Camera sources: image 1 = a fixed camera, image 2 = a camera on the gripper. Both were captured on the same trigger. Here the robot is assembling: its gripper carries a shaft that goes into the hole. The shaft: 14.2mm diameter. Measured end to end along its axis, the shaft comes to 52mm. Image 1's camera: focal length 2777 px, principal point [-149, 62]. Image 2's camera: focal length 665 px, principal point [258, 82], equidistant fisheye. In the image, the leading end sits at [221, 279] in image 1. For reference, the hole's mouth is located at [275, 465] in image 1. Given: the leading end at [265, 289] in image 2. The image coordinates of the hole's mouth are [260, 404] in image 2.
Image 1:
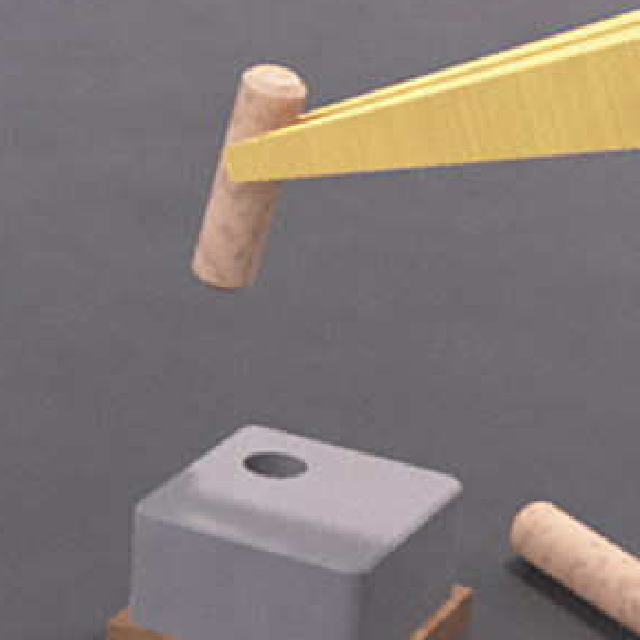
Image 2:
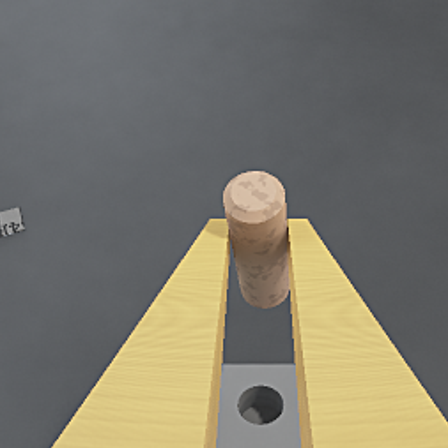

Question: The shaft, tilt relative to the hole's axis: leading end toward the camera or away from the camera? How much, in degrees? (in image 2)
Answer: Away, 13 degrees
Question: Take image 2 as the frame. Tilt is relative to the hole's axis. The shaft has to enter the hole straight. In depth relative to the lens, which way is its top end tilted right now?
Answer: Toward the lens
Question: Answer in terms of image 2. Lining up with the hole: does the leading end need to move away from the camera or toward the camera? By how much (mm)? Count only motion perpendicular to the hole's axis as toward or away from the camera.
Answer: Toward, 17.2 mm
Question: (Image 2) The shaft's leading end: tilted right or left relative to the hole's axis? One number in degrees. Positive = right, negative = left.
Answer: 3
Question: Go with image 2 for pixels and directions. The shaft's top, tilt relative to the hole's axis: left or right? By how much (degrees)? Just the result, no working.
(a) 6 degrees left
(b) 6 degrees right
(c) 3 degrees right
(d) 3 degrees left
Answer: d
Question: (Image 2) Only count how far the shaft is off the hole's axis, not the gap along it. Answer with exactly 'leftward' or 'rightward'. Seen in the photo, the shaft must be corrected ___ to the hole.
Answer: leftward
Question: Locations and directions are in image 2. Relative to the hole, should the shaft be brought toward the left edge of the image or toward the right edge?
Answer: It should be brought toward the left edge.
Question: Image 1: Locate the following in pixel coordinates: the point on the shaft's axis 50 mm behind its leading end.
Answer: [273, 85]
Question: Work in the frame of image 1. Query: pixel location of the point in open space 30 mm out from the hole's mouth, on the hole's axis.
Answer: [283, 342]
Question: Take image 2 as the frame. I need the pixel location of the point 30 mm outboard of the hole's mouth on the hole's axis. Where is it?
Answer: [259, 357]
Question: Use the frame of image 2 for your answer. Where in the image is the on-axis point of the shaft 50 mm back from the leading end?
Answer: [254, 197]
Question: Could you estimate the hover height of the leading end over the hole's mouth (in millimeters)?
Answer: 40.8 mm
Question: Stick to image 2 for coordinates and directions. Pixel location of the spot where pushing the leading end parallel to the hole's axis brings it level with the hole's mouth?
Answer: [266, 360]
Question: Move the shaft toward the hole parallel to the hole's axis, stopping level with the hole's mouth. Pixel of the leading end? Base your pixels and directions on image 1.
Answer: [211, 444]
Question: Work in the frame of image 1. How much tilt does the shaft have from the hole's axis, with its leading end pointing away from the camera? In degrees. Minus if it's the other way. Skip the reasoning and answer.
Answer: 8
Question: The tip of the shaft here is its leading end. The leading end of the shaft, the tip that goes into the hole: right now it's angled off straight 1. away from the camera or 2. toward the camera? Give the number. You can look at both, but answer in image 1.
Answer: 1
